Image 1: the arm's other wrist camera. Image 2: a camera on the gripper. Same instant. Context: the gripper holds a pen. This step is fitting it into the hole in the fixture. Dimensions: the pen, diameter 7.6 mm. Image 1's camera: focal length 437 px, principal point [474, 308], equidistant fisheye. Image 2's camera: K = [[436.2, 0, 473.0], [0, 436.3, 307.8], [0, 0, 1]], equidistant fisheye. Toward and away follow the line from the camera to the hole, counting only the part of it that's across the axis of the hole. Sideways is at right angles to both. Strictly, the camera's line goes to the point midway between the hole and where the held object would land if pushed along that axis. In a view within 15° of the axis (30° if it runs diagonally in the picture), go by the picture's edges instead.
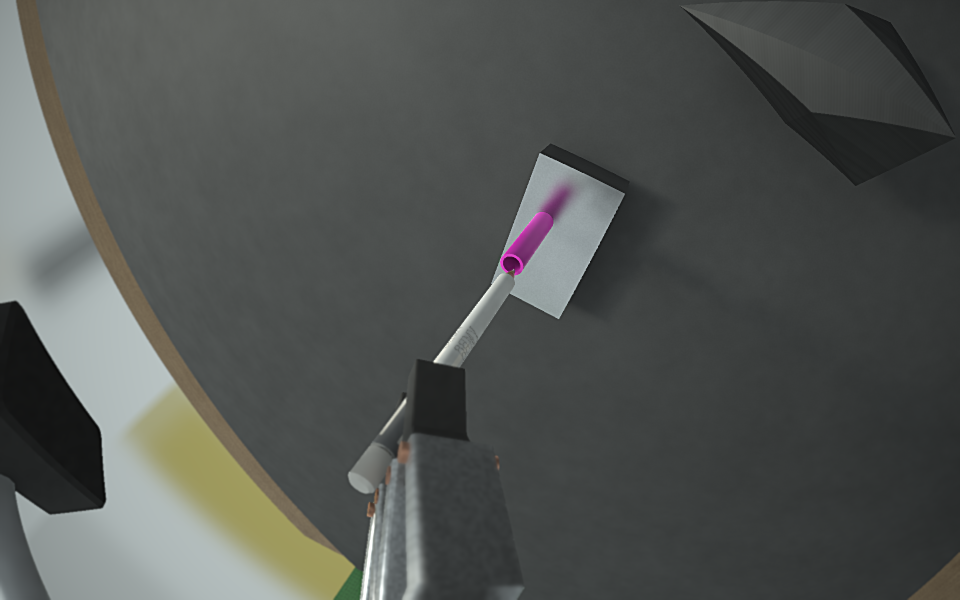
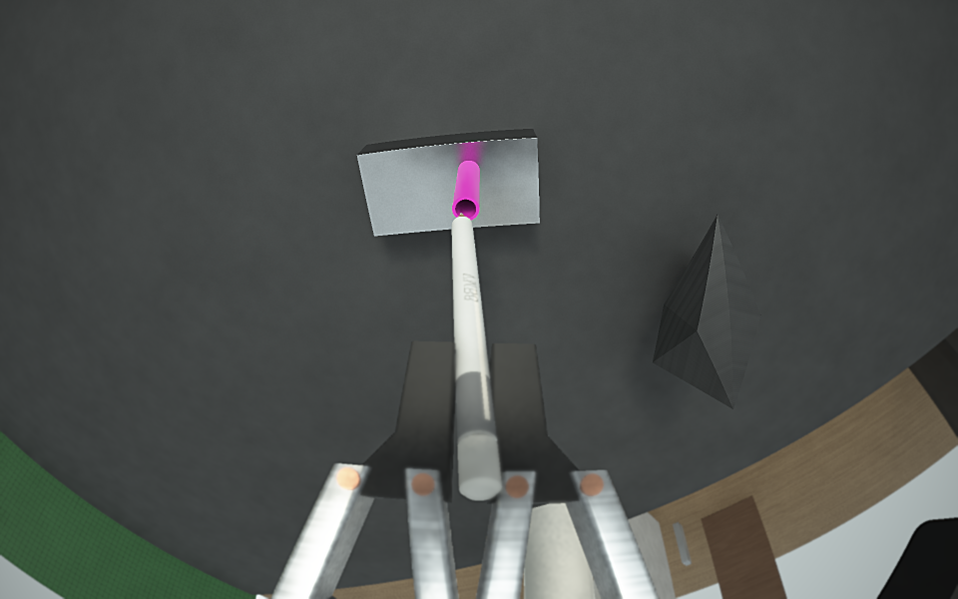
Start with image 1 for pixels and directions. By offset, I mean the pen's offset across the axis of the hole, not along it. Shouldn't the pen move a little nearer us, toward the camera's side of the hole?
Yes

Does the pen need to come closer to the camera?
Yes.

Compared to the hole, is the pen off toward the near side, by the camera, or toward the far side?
Toward the far side, 1.5 mm.

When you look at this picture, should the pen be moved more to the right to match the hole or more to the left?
left

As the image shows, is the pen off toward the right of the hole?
Yes

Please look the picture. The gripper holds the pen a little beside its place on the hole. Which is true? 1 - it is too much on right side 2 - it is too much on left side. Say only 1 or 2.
1

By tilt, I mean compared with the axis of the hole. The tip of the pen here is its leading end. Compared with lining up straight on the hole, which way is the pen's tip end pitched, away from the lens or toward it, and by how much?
Away from the lens, 4.0°
